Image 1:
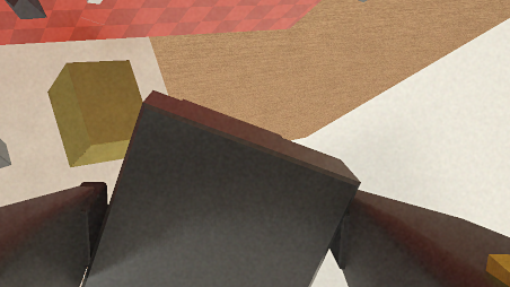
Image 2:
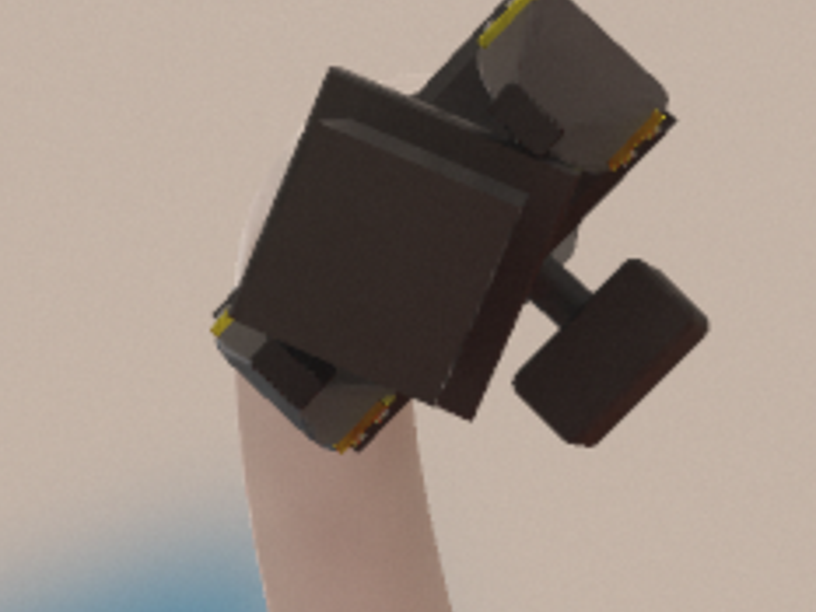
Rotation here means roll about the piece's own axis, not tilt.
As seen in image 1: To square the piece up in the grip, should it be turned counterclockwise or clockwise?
Counterclockwise
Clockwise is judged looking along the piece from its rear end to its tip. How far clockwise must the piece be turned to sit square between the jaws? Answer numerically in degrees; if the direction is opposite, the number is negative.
-20
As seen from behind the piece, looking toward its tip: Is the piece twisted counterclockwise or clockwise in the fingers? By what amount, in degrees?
20° clockwise
